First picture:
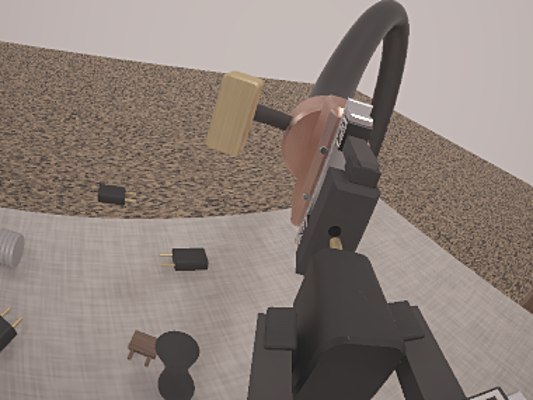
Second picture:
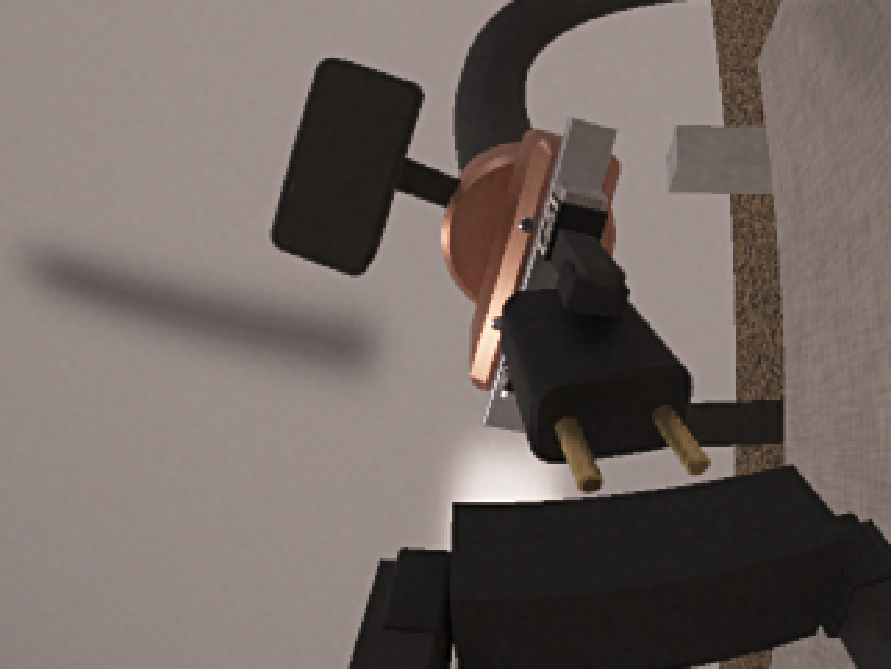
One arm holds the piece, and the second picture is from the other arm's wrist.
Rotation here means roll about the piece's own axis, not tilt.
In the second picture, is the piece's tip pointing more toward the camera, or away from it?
toward

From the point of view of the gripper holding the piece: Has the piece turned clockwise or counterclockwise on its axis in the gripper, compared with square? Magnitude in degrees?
clockwise, 14.8°

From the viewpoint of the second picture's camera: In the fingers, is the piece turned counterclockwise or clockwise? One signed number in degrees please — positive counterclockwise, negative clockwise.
14.8

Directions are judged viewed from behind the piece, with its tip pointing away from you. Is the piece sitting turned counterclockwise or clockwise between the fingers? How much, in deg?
clockwise, 14.8°
